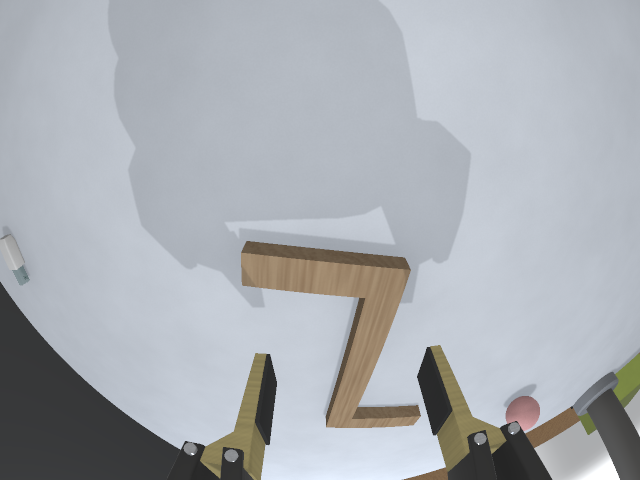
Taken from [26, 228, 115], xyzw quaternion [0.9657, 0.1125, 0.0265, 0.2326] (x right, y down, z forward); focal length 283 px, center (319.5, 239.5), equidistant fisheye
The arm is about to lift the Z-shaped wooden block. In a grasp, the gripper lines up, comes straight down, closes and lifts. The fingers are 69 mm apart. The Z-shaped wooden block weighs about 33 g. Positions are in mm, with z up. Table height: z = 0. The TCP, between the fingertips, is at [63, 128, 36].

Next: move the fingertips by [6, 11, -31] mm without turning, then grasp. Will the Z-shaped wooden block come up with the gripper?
Yes

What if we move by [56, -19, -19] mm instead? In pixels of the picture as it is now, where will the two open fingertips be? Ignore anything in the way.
[370, 375] and [474, 361]

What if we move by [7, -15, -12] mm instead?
[285, 369] and [414, 363]

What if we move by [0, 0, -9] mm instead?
[276, 355] and [417, 348]

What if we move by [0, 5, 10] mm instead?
[272, 381] and [431, 373]
